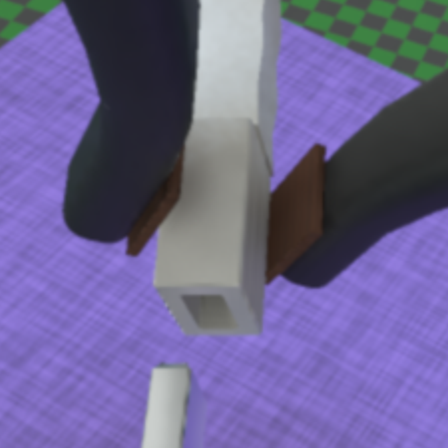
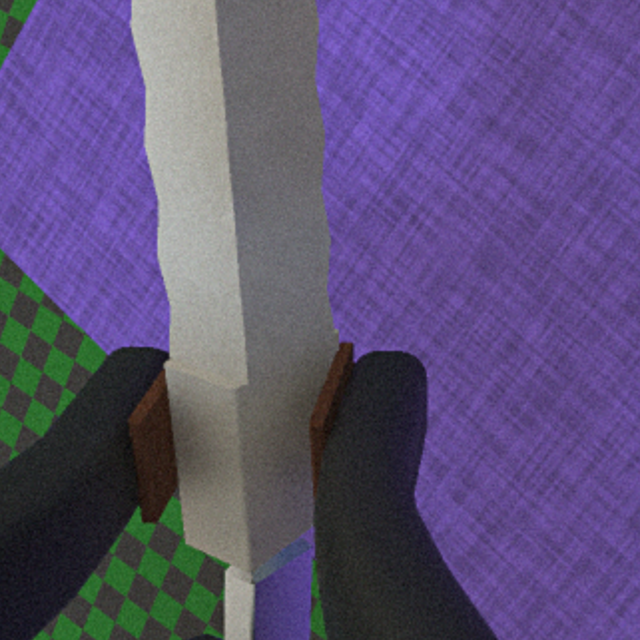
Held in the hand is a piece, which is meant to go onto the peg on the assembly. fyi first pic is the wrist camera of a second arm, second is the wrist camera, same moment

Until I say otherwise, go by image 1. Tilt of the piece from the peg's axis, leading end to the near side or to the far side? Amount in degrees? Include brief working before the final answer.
Leading end at [210, 312]
30 mm back along its center line: [228, 80]
If it were straight, that would be at [233, 100]
The difference has a component of 20.2 px to the near side
At about 5.5 px/mm, that's 20.2 / 5.5 = 3.7 mm
Its rear end leans asin(3.7 / 30) = 7° that way, so its leading end points to the far side
Answer: Far side, 7 deg
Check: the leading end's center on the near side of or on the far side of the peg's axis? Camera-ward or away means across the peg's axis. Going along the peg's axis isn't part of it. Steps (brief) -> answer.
Image 1: leading end at [210, 312], peg at [181, 378]
Image 2: leading end at [269, 521], peg at [270, 549]
Let g be the gap along the axis, d the offset away from image 1's camera, and s the offset to the right in image 1
s ≈ 2.3 mm
In image 1 it looks 7.6 mm out along the axis: 0.9 g - 0.43 d = 7.6
In image 2 it looks 2.8 mm out along the axis: 0.86 g + 0.45 d - 0.25 s = 2.8
Solving: g = 6.3 mm, d = -4.5 mm
Answer: Near side
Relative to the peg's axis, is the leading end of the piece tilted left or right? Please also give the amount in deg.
Right, 2 deg
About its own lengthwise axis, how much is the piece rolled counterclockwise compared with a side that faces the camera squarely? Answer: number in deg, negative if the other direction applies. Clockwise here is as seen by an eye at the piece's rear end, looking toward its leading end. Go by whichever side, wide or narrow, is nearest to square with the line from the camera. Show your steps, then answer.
Across its leading end, its midline runs from [168, 312] to [252, 312]
Square to the camera, that would run from [167, 309] to [252, 315]
So it's rolled about 13° clockwise
Answer: -13
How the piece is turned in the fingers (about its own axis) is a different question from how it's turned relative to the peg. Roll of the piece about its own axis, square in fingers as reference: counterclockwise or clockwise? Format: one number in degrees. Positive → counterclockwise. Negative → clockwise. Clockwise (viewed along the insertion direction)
-31
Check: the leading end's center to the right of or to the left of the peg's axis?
Right
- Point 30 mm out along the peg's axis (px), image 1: [207, 160]
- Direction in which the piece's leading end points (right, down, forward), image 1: [0.00, 0.93, -0.36]
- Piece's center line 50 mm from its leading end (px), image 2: [228, 37]
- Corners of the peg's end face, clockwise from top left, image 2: [231, 562], [285, 529], [307, 537], [253, 571]
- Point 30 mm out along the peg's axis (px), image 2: [276, 287]
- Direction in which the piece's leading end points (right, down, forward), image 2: [-0.03, 0.93, 0.36]
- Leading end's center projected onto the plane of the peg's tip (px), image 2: [268, 575]
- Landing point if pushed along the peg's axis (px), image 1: [205, 363]
